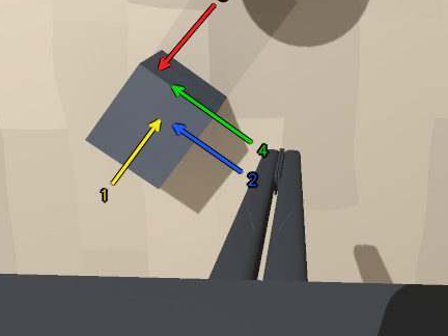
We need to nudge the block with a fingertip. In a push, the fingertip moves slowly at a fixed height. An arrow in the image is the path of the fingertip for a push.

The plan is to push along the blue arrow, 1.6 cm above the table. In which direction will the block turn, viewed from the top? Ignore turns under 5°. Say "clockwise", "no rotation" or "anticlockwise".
no rotation
